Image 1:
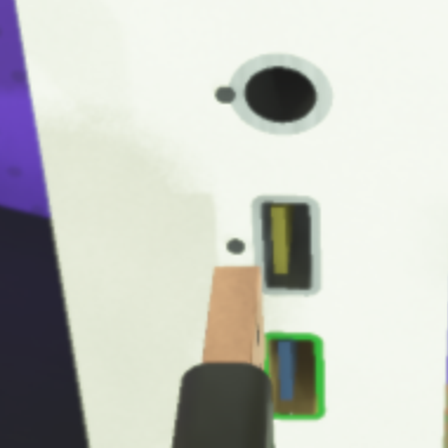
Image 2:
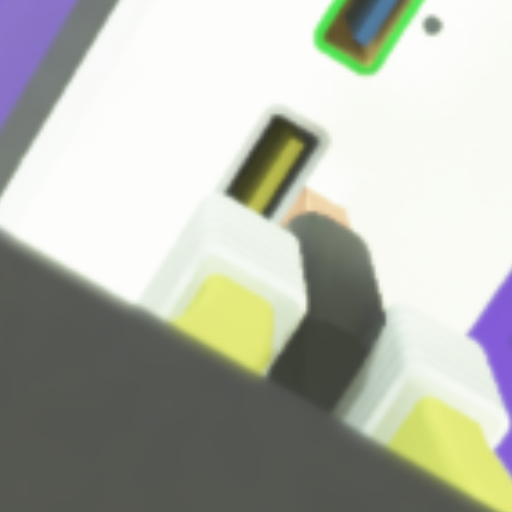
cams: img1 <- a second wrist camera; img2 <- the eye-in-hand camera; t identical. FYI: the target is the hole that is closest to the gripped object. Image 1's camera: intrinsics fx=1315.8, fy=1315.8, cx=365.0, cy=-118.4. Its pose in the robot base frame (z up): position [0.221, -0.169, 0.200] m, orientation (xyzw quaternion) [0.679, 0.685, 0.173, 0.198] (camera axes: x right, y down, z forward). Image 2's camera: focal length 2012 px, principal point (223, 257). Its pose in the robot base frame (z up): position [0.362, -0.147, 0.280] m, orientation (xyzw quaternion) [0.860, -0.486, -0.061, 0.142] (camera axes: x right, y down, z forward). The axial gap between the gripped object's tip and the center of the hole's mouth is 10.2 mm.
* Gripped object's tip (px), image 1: (240, 307)
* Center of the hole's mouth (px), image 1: (287, 246)
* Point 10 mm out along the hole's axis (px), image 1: (278, 322)
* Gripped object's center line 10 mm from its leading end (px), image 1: (231, 393)
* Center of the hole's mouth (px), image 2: (262, 181)
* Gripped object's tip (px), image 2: (291, 252)
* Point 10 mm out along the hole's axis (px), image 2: (268, 211)
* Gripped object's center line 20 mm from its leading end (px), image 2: (299, 324)
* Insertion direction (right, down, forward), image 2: [-0.03, -0.30, 0.95]
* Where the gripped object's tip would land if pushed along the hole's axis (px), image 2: (283, 219)
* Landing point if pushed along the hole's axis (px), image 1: (251, 231)
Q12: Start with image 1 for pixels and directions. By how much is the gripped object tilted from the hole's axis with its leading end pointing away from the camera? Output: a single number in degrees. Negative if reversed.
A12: 0
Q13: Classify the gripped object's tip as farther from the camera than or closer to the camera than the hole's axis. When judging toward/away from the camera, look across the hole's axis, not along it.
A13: Closer
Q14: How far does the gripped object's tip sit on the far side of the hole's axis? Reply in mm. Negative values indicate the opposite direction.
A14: -1.6
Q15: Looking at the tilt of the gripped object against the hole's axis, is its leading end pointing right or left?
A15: Left
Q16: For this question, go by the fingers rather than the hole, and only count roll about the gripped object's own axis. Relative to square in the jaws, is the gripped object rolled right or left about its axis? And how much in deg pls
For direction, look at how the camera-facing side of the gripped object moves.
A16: 0 degrees
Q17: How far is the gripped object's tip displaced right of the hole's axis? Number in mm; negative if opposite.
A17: -3.9
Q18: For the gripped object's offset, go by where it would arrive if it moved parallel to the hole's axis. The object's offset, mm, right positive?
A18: -3.9 mm
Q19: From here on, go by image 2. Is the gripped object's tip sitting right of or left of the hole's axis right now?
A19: Right
